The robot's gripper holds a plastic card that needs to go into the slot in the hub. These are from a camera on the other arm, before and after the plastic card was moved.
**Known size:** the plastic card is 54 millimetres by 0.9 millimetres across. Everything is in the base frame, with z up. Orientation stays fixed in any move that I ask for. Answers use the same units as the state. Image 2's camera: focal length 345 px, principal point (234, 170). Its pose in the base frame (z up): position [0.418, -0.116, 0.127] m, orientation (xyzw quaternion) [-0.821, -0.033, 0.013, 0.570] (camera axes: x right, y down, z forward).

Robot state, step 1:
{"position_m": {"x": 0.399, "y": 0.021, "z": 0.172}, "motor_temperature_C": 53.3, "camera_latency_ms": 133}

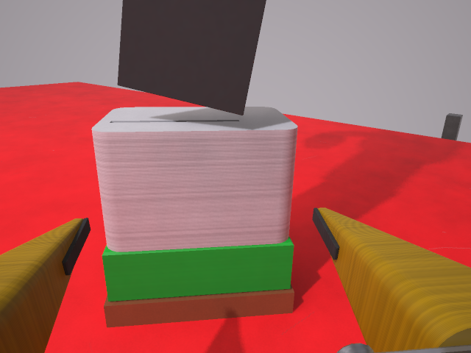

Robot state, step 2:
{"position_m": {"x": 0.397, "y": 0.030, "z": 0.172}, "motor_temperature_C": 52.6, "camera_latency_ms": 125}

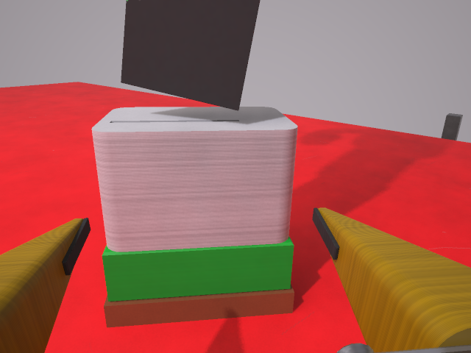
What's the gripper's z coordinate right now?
0.172
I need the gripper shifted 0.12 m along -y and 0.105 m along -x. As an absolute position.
{"x": 0.292, "y": -0.090, "z": 0.172}
